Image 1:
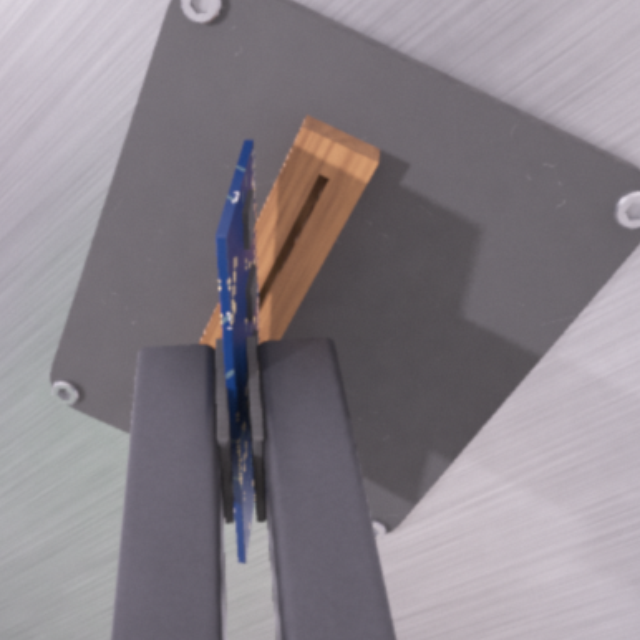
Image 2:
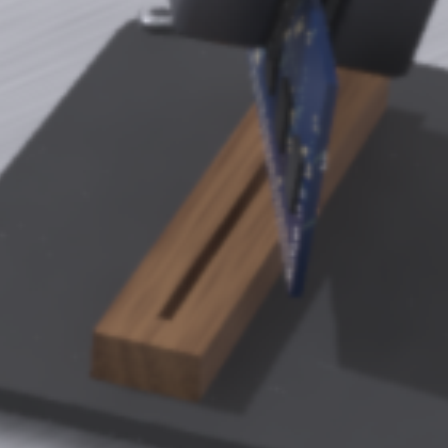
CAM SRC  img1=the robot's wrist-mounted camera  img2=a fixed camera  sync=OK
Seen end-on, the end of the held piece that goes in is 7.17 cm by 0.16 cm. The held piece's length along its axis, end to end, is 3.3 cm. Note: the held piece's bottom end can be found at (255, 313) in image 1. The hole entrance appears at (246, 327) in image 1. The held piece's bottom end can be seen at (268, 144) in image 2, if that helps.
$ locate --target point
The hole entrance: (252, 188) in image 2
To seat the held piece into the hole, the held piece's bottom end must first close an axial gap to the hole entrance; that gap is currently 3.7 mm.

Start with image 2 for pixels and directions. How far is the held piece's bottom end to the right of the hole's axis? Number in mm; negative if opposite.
2
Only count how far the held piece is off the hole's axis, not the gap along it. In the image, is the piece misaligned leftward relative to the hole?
No
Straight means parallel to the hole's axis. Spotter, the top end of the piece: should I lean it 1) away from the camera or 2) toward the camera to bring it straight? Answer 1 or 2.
1
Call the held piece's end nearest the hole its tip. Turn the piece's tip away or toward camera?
toward
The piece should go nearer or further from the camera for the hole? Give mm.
Nearer, 6 mm.
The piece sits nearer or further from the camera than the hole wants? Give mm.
Further, 6 mm.
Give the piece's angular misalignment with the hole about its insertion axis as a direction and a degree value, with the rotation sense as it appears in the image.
anticlockwise 24 deg
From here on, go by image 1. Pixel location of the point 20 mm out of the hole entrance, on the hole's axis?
(227, 383)
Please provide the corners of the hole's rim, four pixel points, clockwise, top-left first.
(316, 178), (327, 183), (193, 440), (184, 437)
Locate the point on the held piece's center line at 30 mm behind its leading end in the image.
(235, 415)
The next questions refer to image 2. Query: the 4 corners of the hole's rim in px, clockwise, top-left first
(321, 74), (335, 77), (173, 317), (158, 313)
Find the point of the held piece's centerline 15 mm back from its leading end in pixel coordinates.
(283, 53)
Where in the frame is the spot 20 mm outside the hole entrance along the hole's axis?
(262, 60)
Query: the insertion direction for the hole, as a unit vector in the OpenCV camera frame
[-0.10, 0.92, 0.37]
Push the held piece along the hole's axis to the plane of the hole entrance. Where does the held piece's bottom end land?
(266, 168)
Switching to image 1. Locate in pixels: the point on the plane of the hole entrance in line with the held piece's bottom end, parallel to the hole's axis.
(258, 304)
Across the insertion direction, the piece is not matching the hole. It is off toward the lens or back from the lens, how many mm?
Toward the lens, 6 mm.
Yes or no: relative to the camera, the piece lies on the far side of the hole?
No
